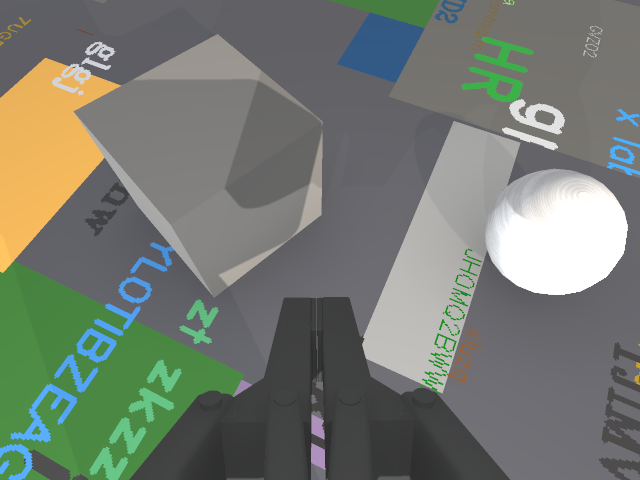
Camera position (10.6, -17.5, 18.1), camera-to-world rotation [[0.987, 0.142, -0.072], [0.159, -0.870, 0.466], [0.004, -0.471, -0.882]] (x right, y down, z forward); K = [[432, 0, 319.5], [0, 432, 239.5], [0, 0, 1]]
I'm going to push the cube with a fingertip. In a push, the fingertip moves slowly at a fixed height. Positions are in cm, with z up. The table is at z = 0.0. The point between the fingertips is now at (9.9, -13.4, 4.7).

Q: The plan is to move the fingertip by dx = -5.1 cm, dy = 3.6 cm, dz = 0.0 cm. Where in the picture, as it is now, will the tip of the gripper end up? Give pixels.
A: (195, 207)

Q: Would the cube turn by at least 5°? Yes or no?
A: Yes
